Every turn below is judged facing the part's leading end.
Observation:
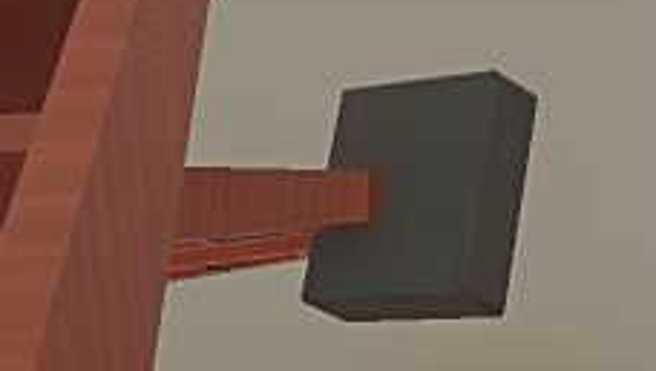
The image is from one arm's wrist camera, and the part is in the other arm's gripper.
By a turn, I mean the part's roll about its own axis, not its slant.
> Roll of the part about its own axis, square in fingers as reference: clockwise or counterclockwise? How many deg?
clockwise, 14 degrees

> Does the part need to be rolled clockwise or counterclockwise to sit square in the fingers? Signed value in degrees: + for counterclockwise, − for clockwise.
14
